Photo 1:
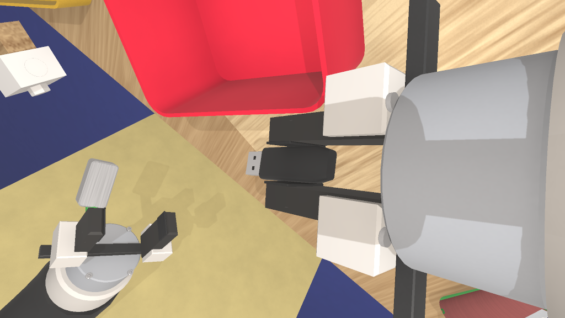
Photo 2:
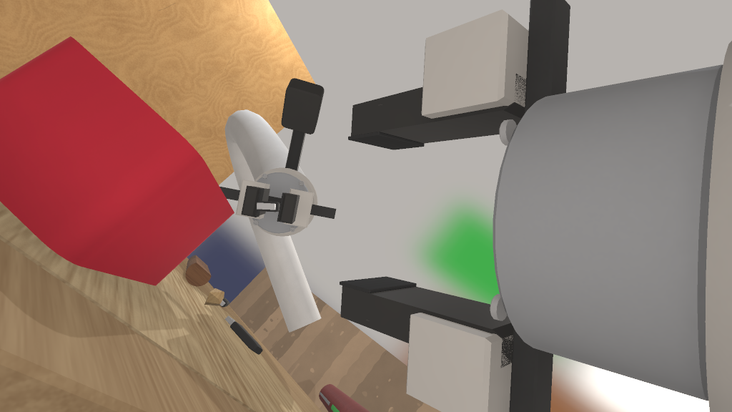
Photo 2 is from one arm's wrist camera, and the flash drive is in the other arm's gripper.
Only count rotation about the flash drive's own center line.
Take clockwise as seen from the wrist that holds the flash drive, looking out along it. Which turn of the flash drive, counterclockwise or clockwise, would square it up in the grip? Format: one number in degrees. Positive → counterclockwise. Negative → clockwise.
8
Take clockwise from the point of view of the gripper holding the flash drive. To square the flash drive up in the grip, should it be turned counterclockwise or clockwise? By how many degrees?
Counterclockwise, 8 degrees
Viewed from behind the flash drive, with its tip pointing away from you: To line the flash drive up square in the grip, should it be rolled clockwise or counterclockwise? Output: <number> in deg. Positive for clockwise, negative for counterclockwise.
-8
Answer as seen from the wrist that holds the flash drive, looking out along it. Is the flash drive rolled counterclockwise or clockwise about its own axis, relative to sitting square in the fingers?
Clockwise
